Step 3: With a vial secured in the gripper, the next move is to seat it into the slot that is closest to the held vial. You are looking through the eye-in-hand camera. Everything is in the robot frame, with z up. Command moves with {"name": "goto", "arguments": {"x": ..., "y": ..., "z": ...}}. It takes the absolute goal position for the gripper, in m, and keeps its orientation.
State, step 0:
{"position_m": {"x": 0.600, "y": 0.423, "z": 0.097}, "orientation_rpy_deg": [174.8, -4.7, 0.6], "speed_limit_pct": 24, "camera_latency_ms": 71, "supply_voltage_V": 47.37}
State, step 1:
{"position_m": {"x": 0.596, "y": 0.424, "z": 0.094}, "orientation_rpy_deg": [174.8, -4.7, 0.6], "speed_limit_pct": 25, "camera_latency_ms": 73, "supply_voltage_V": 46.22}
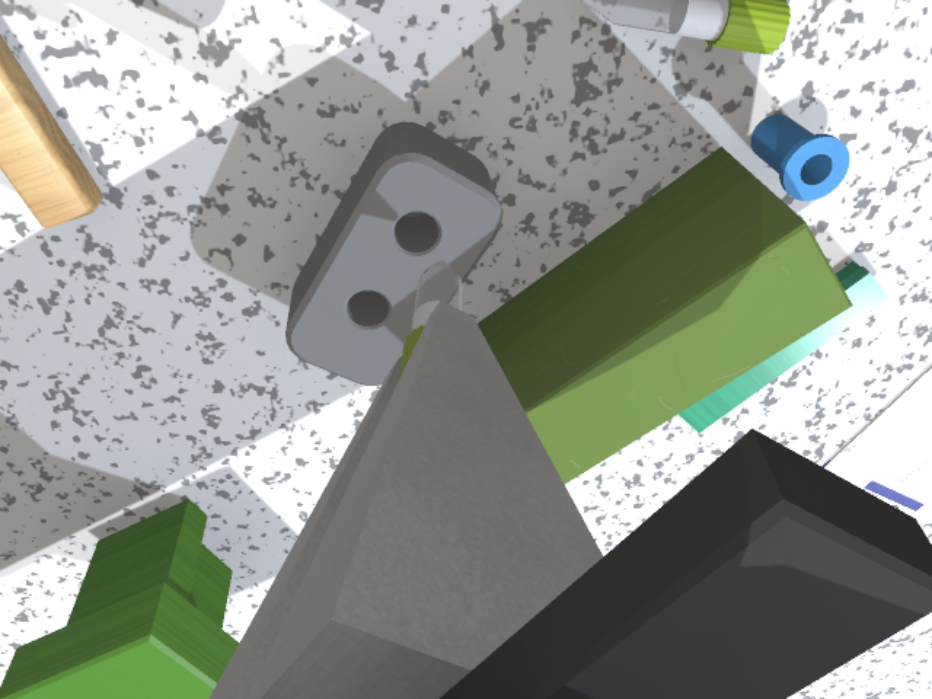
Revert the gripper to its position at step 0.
{"name": "goto", "arguments": {"x": 0.600, "y": 0.423, "z": 0.097}}
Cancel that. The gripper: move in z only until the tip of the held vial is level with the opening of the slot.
{"name": "goto", "arguments": {"x": 0.596, "y": 0.424, "z": 0.086}}
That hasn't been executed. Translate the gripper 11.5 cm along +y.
{"name": "goto", "arguments": {"x": 0.596, "y": 0.539, "z": 0.094}}
